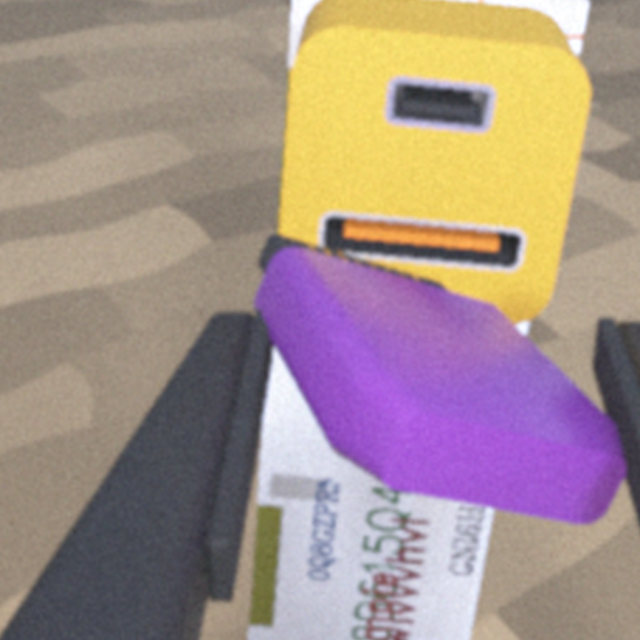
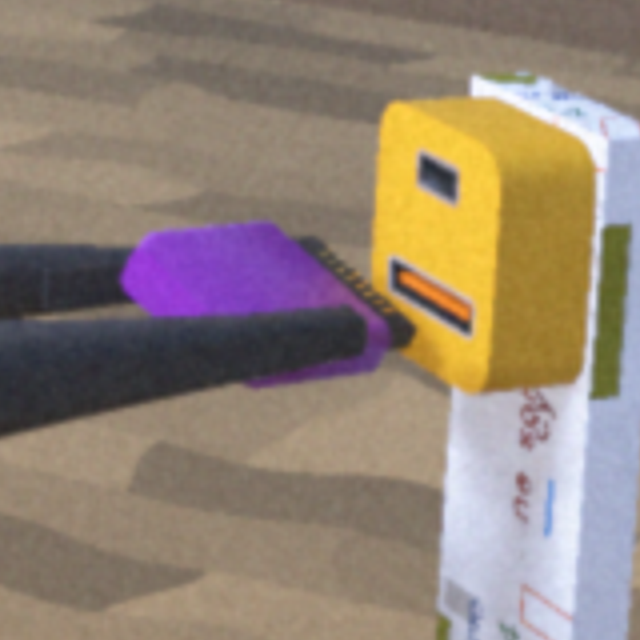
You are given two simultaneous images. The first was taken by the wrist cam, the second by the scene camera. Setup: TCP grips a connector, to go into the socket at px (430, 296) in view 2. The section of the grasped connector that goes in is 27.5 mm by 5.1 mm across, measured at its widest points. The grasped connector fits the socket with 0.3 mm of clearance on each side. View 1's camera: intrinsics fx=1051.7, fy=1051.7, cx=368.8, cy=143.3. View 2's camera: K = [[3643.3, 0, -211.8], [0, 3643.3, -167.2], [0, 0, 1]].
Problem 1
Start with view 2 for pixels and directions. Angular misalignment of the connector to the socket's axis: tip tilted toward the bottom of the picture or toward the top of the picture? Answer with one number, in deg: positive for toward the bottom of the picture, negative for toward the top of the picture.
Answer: -1

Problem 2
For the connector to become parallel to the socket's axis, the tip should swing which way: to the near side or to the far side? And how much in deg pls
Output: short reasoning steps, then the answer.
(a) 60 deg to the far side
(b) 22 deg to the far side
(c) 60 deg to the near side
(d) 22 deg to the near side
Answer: If it were straight, the connector would be seen about 62° from end-on
It's seen about 40° from end-on
Its back end leans 62 - 40 = 22° to the near side, so its tip points to the far side
Answer: d

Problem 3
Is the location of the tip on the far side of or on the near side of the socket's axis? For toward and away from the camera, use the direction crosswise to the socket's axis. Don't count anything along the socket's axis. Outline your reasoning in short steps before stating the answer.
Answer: View 2: tip at (360, 291), socket at (430, 296)
View 1: tip at (352, 274), socket at (421, 241)
Let g be the gap along the axis, d the offset away from view 2's camera, and s the offset downward in view 2
s ≈ -1.9 mm
In view 2 it looks 11.8 mm out along the axis: 0.87 g + 0.49 d = 11.8
In view 1 it looks -9.6 mm across the axis (right is positive): -0.98 d + 0.18 s = -9.6
Solving: g = 8.2 mm, d = 9.4 mm
Answer: Far side

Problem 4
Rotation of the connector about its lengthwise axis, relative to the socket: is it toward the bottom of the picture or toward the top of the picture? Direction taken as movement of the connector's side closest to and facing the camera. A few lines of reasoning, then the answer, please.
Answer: Across its tip, its midline runs from (354, 303) to (366, 279)
Matched to the socket, that would run from (358, 305) to (362, 277)
So it's rolled about 20° toward the bottom of the picture
Answer: Down

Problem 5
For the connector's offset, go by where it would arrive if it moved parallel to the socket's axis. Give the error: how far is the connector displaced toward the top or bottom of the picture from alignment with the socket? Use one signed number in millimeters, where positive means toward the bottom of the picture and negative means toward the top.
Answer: -1.9 mm

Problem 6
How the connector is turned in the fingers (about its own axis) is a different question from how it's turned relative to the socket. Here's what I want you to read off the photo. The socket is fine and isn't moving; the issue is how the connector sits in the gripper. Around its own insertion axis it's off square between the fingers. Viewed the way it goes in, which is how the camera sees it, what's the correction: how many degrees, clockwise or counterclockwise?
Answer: 24 degrees counterclockwise
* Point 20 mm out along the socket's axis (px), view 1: (426, 319)
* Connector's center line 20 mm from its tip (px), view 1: (408, 344)
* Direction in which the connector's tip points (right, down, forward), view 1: [-0.35, -0.31, 0.89]
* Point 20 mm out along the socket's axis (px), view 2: (326, 305)
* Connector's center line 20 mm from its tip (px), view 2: (283, 300)
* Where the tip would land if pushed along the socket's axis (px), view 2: (402, 287)
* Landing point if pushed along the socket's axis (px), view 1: (354, 244)
